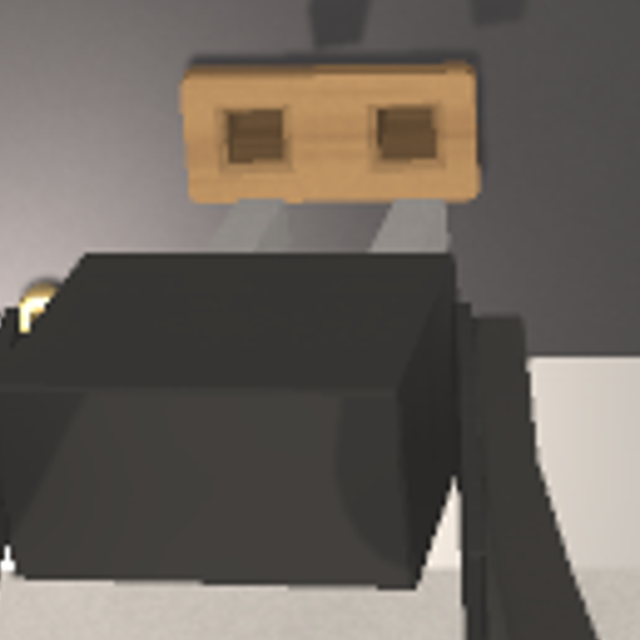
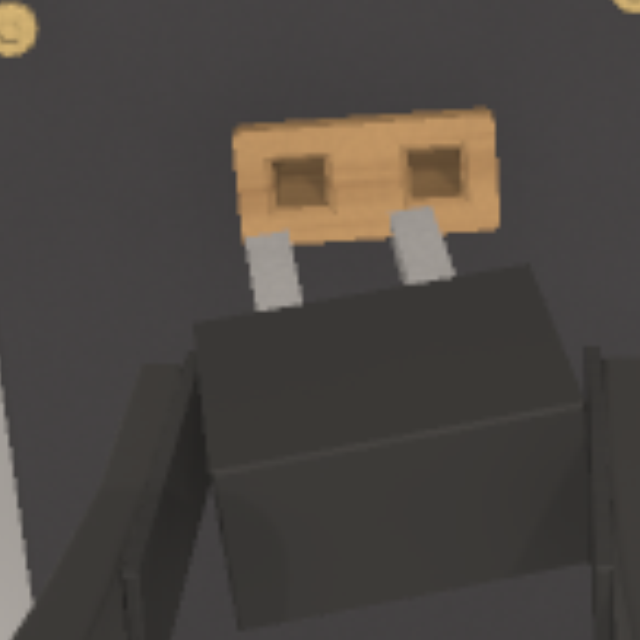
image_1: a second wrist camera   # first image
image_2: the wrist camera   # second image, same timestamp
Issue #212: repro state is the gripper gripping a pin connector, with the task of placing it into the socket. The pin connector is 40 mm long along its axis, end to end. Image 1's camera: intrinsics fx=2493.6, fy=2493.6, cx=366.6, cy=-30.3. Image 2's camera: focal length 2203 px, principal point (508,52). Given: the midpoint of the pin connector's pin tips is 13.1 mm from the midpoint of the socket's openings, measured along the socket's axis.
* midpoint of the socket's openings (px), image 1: (329,139)
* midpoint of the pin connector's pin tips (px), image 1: (342,220)
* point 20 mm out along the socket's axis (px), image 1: (305,263)
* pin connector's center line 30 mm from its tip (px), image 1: (239,411)
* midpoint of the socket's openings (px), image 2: (367,181)
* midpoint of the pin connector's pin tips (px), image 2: (341,240)
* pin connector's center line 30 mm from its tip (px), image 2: (390,438)
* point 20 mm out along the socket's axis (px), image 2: (366,276)
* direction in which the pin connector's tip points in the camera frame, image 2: [-0.18, -0.39, 0.90]
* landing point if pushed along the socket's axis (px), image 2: (343,180)
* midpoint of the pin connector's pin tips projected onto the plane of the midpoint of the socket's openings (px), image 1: (356,141)
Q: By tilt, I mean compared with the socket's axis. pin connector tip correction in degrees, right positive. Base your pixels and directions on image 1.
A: -8
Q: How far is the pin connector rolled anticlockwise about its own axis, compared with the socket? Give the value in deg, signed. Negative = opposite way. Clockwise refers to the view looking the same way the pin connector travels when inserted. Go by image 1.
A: +3
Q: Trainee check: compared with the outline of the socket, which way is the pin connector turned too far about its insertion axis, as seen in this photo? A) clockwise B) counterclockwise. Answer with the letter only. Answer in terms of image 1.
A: B
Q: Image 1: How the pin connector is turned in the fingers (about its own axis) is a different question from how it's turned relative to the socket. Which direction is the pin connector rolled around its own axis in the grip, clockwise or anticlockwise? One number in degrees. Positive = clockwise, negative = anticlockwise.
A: -4
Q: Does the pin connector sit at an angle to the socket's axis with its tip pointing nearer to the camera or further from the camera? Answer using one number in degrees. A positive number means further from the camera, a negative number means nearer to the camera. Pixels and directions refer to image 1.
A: +3
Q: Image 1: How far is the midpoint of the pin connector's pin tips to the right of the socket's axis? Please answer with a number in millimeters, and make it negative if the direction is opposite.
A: +2.1
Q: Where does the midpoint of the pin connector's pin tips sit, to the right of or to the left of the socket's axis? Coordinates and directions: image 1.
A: right
